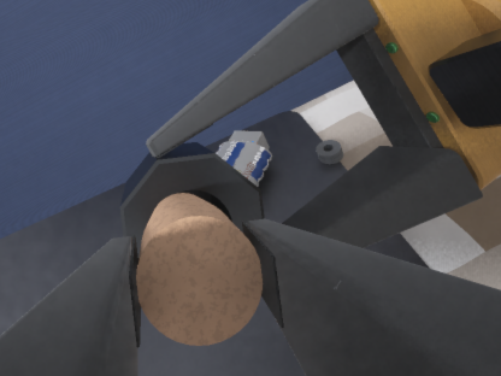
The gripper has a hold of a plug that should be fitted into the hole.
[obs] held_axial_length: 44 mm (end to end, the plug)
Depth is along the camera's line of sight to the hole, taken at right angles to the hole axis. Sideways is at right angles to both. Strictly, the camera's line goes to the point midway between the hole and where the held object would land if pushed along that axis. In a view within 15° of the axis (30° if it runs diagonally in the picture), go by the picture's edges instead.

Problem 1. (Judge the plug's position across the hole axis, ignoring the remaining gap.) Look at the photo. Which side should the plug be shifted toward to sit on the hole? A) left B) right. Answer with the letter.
B
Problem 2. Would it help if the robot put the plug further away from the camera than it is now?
Yes
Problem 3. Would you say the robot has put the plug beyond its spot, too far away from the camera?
No
